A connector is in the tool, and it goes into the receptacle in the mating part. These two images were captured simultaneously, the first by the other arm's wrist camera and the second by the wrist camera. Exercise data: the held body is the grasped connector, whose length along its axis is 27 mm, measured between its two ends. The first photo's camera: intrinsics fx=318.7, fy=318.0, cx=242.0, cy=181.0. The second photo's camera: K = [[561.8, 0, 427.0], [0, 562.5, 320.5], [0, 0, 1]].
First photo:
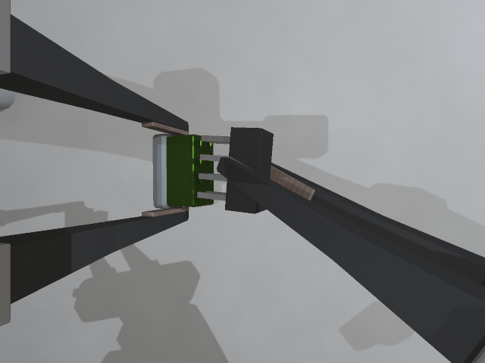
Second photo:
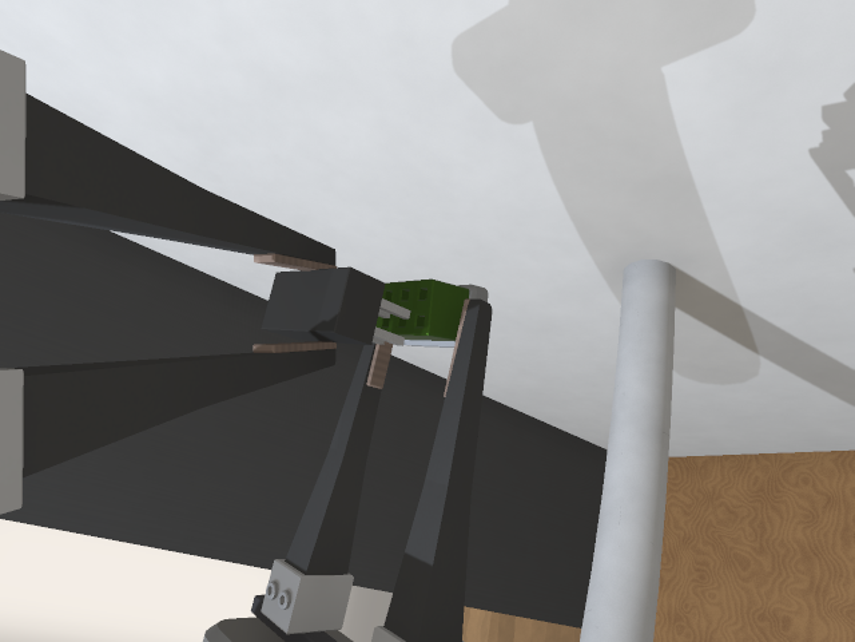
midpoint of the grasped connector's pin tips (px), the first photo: [205, 166]
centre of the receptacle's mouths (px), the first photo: [204, 170]
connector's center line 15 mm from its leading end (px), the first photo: [236, 169]
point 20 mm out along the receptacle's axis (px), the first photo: [242, 170]
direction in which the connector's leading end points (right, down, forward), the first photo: [-0.93, -0.09, 0.35]
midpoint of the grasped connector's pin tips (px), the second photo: [375, 327]
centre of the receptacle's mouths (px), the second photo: [394, 308]
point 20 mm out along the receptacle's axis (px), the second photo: [340, 297]
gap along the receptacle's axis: 5.1 mm
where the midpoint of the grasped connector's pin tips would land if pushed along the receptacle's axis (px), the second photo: [388, 329]
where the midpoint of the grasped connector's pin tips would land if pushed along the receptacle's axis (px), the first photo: [195, 167]
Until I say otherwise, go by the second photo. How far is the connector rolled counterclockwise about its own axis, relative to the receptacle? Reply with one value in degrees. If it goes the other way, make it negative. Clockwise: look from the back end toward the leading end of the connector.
0
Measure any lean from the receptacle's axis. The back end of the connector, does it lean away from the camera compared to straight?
No
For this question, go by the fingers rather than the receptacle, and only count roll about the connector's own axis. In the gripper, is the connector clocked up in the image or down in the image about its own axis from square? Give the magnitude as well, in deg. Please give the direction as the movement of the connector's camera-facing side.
1° down
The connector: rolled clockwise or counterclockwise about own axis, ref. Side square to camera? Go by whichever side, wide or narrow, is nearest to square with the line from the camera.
counterclockwise
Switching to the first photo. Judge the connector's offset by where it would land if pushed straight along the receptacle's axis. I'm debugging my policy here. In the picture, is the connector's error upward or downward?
Upward
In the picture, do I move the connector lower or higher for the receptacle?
Move it lower in the picture.
